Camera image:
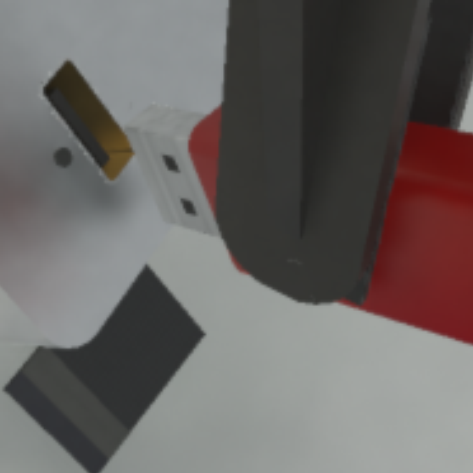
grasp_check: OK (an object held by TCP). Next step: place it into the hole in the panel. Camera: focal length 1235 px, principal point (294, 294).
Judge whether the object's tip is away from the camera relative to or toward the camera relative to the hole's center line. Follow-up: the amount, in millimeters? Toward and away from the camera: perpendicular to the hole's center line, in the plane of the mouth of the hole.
Away, 4 mm

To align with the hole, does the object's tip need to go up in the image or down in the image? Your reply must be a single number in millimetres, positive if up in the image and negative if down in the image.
+5

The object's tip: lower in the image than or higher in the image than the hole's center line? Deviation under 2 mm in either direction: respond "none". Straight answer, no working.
Lower

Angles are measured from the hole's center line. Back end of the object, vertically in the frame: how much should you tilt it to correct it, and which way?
12°, up

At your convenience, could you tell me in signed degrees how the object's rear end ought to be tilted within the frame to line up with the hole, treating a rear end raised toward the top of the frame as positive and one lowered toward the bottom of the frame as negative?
+12°

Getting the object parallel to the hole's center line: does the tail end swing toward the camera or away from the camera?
Away

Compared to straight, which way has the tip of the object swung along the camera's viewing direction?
Away from the camera

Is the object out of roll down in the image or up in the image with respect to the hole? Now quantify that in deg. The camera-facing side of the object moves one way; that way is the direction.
Up, 9°

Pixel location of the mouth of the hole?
(90, 121)

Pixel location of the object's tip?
(157, 163)

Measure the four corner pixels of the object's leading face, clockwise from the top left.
(121, 126), (152, 101), (191, 198), (162, 222)

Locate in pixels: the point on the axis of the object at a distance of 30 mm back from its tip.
(384, 219)

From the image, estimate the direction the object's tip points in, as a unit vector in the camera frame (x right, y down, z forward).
[-0.73, -0.23, 0.65]

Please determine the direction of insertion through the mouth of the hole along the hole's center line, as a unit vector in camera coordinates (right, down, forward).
[-0.75, -0.02, 0.66]

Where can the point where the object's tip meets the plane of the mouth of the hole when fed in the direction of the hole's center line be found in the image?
(128, 165)
